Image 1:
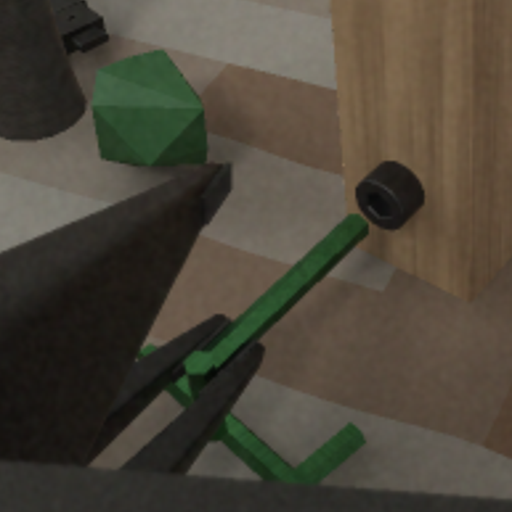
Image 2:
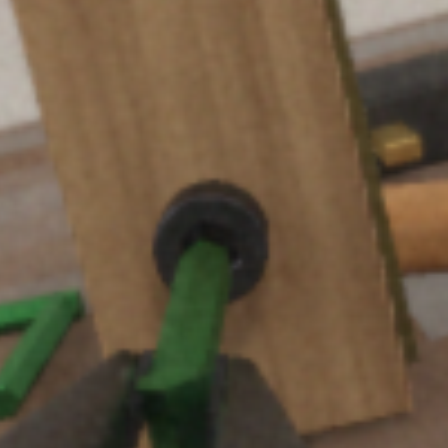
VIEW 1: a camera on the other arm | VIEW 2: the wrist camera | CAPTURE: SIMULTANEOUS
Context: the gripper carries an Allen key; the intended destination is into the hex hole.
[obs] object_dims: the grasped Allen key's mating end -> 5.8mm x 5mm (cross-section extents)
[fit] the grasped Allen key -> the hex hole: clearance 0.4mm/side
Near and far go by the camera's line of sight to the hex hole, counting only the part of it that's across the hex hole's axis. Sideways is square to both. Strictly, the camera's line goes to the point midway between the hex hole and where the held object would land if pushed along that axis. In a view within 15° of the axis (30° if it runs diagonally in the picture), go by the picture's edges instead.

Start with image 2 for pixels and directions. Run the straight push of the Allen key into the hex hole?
Yes. It's lined up and straight, so push it straight in.
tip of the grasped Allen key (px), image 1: (359, 223)
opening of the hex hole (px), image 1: (378, 206)
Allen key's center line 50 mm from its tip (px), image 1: (192, 381)
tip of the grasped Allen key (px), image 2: (206, 264)
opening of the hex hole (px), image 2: (210, 251)
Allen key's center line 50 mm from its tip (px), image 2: (172, 419)
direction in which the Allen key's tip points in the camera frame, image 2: [0.07, -0.23, 0.97]
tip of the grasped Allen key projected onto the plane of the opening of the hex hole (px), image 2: (209, 249)
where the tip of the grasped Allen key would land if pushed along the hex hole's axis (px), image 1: (378, 205)
